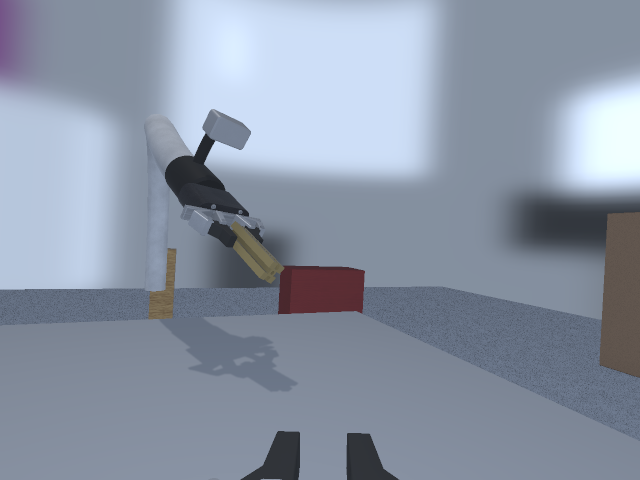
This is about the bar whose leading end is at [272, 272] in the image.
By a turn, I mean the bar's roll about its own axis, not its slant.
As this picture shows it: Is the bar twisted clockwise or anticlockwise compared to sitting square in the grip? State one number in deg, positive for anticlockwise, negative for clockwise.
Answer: -22

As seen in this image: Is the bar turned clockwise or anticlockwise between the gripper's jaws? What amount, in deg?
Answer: Clockwise, 22°

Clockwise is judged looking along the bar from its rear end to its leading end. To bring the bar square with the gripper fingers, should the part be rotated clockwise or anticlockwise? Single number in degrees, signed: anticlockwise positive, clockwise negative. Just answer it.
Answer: -22

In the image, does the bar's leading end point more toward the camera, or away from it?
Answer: Toward
